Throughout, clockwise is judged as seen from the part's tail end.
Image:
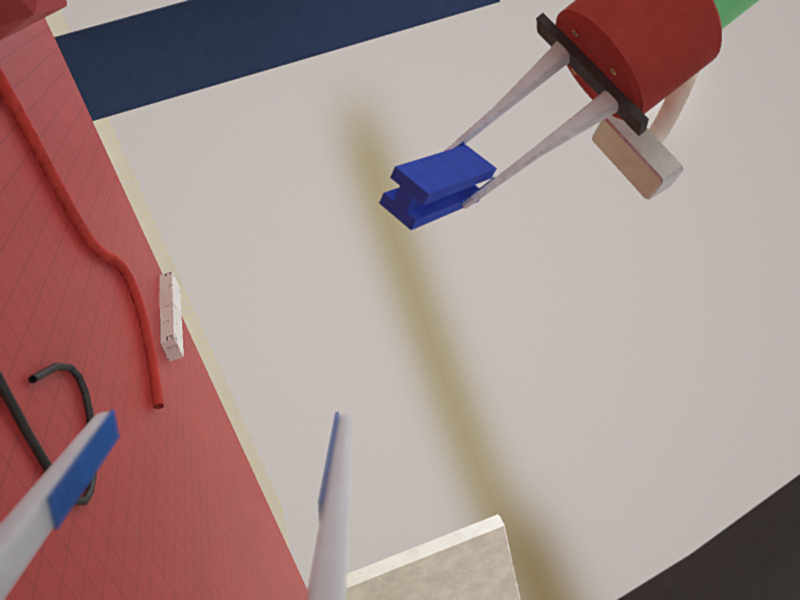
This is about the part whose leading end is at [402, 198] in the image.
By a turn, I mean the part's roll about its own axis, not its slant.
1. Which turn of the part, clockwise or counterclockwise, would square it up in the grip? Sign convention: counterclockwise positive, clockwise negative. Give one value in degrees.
8
